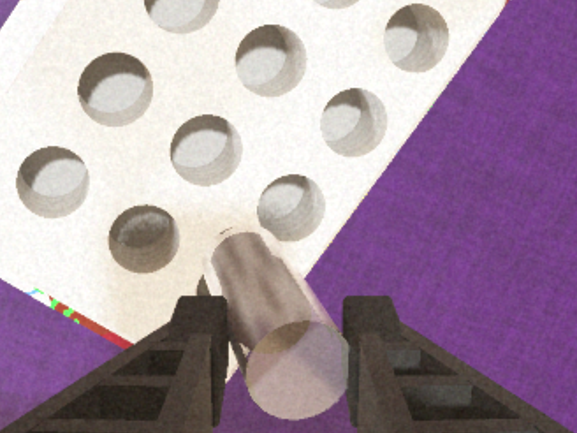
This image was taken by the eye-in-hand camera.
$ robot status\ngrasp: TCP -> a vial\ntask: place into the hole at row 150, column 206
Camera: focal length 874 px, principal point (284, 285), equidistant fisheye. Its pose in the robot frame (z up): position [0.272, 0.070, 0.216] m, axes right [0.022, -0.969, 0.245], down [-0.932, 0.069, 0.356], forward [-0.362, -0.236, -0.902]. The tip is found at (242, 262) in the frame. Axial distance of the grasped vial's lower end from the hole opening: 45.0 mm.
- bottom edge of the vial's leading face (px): (243, 296)
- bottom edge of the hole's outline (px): (207, 186)
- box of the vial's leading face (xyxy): [206, 226, 279, 296]
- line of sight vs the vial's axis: 22°
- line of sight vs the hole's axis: 15°
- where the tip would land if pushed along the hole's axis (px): (199, 190)
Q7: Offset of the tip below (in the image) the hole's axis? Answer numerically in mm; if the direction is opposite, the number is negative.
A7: +8.5
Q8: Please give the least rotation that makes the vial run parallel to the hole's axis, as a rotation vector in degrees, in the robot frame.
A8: [2, 0, 0]
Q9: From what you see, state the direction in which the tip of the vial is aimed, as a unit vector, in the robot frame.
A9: [0.00, -0.03, -1.00]
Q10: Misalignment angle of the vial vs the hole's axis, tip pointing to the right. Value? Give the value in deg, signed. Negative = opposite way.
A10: +2
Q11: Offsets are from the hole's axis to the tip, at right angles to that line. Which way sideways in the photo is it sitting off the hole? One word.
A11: left
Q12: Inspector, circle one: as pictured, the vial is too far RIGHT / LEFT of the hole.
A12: Left
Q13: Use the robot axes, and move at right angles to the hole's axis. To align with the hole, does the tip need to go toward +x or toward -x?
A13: +x
